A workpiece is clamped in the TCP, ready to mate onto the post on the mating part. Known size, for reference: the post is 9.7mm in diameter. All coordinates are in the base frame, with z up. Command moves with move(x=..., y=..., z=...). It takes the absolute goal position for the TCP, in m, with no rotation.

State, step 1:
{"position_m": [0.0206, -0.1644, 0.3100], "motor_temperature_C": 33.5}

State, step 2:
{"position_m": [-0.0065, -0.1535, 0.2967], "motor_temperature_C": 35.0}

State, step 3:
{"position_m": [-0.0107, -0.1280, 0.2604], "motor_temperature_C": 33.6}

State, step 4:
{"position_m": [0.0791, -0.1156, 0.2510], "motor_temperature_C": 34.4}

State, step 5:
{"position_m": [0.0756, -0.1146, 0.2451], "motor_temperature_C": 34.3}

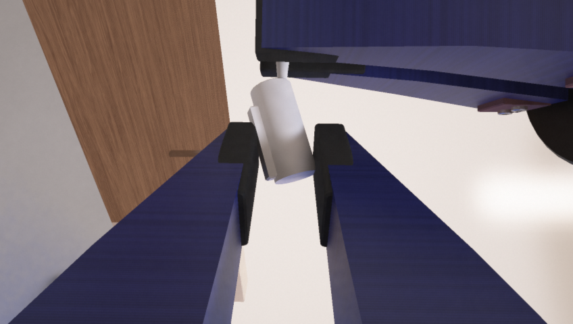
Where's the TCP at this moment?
[0.0756, -0.1146, 0.2451]
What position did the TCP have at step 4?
[0.0791, -0.1156, 0.2510]
